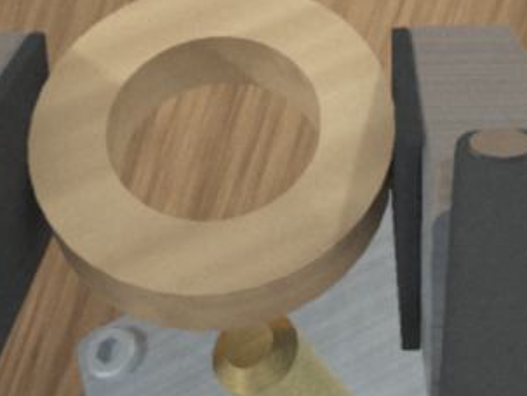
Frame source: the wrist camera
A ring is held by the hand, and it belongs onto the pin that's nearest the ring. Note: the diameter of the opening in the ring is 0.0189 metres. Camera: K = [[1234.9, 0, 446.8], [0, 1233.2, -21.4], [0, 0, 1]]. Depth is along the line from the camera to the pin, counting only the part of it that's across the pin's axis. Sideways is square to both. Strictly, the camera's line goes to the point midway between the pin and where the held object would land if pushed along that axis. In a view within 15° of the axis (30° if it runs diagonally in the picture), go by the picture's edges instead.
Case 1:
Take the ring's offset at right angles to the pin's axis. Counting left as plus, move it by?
8.4 mm

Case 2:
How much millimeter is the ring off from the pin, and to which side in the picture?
8.4 mm to the right

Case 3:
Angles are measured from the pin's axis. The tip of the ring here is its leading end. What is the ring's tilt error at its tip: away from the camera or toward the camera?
The tip is off by 11° away from the camera.

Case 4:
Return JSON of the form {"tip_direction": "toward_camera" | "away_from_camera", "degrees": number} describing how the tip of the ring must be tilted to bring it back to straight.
{"tip_direction": "toward_camera", "degrees": 11}

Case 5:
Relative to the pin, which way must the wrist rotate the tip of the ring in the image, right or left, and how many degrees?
Right, 12 degrees

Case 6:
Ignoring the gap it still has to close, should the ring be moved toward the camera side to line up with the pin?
Yes
